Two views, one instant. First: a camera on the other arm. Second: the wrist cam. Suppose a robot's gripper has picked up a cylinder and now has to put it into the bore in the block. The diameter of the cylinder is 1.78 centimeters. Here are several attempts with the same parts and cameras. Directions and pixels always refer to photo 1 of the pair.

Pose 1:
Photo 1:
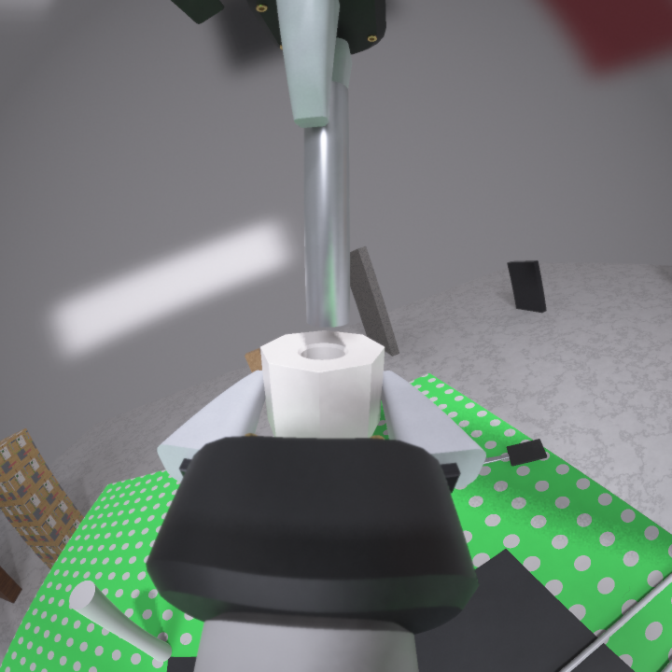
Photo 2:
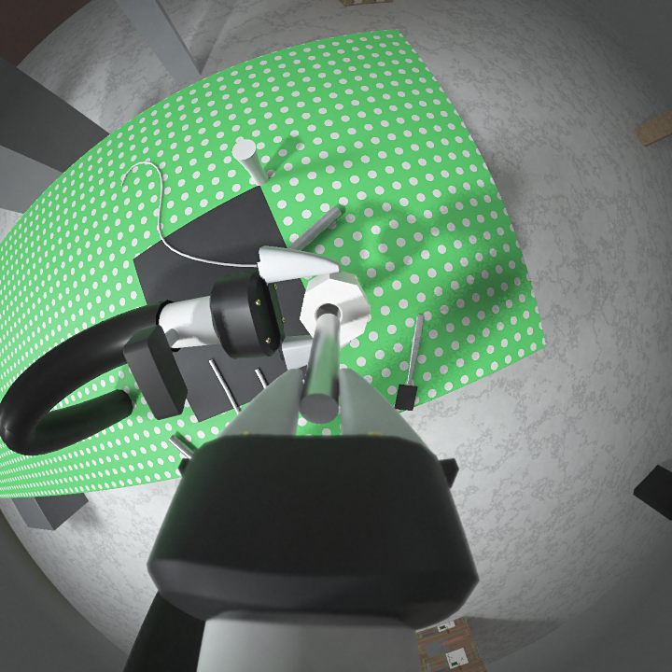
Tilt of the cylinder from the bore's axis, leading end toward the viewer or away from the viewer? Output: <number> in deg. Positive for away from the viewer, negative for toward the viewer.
+2
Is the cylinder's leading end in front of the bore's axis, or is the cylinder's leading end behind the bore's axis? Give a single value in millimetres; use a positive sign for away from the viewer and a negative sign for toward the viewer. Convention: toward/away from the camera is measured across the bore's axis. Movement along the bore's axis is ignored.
-0.4

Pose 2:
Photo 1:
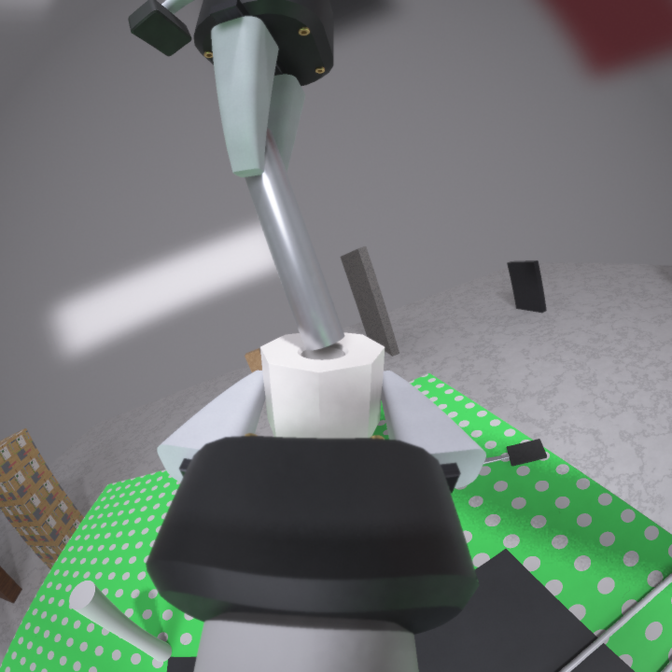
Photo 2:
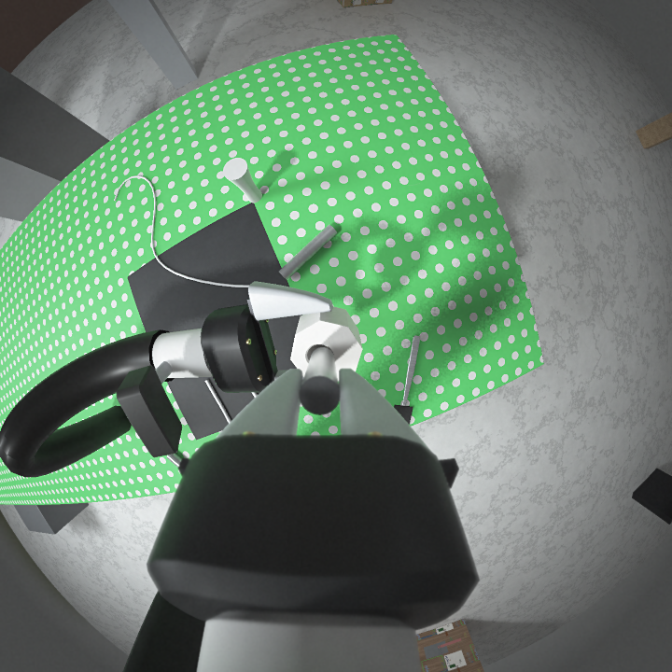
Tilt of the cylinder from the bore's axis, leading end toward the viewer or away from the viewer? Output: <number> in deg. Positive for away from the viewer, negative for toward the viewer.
-5
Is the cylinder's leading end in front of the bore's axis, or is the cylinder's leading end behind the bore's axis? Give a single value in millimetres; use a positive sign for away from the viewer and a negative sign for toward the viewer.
+2.2

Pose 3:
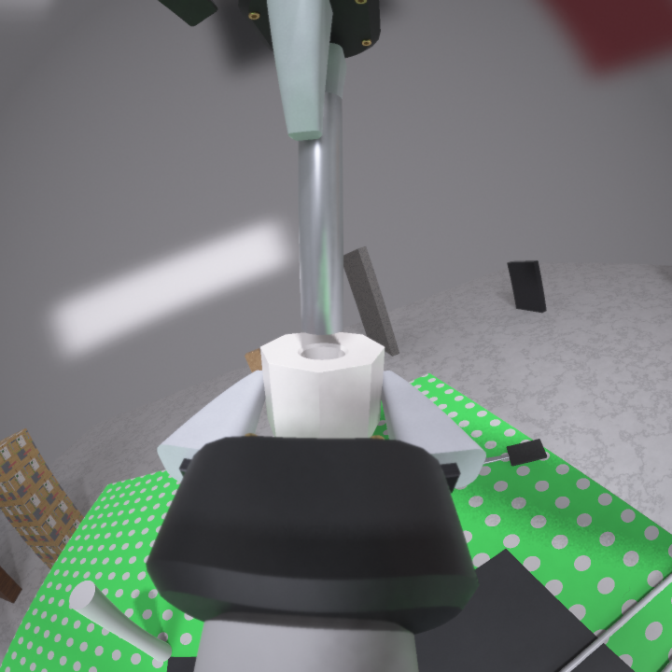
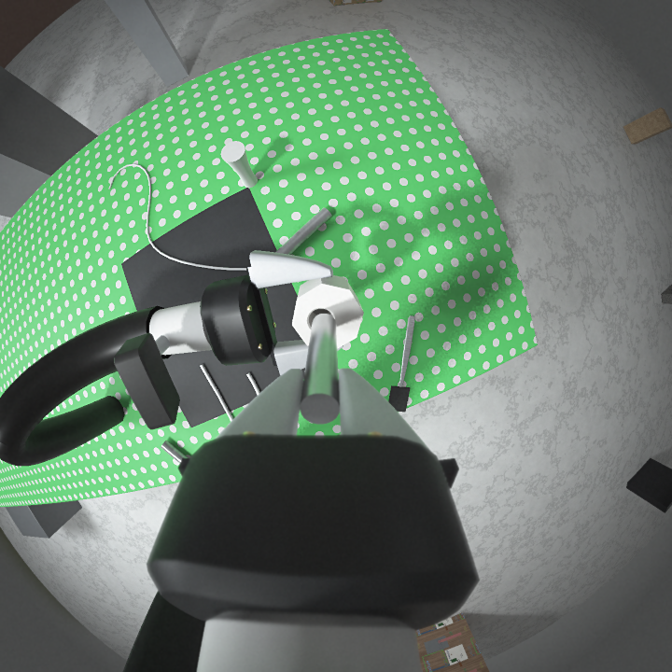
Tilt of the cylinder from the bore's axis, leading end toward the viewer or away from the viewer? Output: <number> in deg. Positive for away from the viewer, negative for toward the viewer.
+2
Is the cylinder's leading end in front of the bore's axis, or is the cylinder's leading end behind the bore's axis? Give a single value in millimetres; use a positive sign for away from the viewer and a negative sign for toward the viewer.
+2.3

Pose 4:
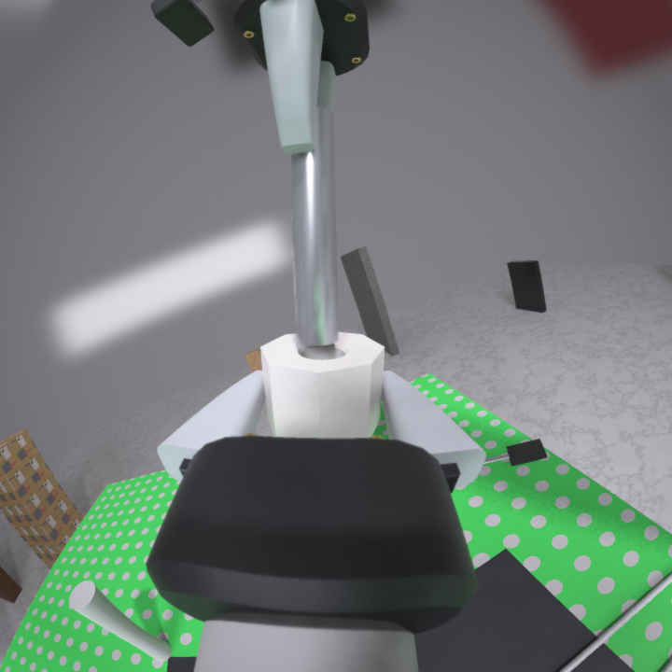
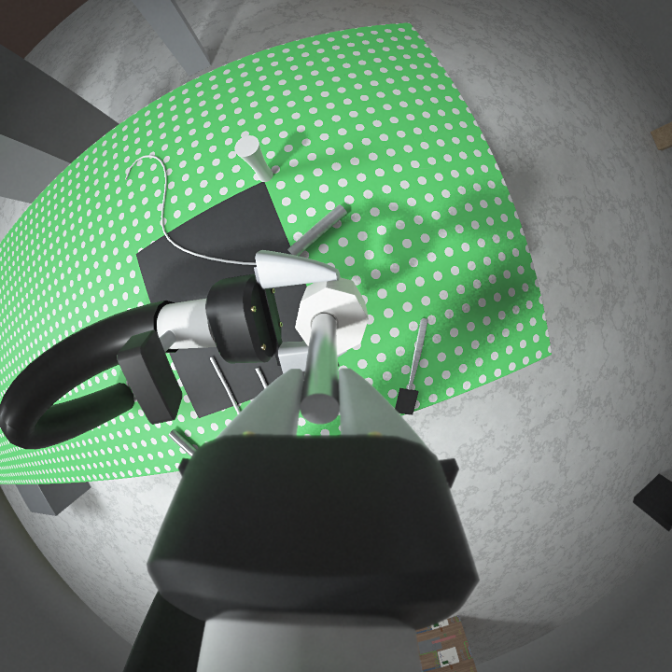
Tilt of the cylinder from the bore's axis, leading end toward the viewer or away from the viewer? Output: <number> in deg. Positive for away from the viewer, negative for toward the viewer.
-2
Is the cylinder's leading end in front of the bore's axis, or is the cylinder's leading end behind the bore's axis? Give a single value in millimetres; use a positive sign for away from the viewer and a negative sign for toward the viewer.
+0.4
